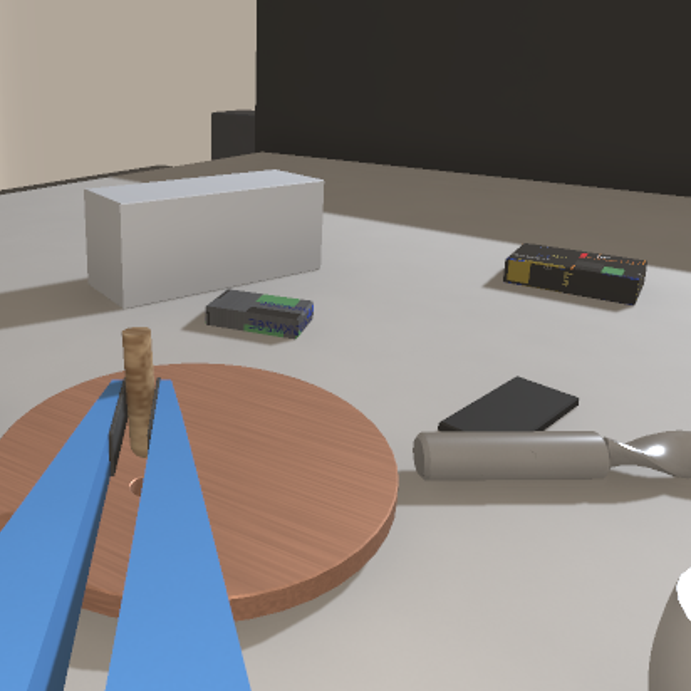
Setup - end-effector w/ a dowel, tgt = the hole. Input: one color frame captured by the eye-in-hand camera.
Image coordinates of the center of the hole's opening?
(146, 485)

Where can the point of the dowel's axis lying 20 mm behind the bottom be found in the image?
(139, 379)

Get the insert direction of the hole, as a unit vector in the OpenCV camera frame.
[0.00, 0.97, 0.24]

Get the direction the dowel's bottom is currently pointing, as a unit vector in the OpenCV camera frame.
[0.05, 0.98, 0.17]

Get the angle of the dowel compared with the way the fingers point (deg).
94

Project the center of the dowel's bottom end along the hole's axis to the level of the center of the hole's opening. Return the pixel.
(145, 486)

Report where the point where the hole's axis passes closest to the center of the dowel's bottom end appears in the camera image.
(146, 455)

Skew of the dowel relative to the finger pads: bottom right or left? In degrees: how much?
3° right

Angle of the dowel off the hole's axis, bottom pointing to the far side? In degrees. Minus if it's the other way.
-5

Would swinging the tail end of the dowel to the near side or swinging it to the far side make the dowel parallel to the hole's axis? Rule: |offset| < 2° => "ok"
Near side

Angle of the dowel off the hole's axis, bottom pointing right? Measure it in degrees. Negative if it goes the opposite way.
2

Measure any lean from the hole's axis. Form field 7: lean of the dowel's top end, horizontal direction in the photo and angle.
Left, 2°
